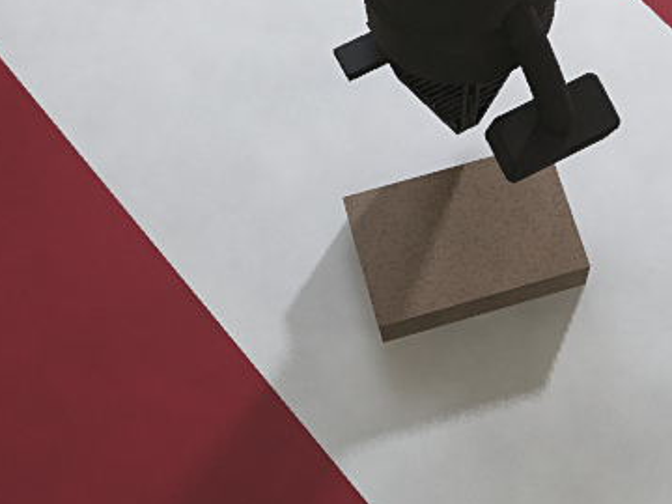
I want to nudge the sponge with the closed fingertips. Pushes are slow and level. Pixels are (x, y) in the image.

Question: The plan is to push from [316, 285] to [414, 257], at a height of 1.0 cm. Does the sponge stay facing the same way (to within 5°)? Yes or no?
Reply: Yes

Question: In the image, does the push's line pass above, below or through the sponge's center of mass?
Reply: Through it

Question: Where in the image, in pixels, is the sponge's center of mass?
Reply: [465, 241]

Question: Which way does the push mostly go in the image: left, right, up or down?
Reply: right
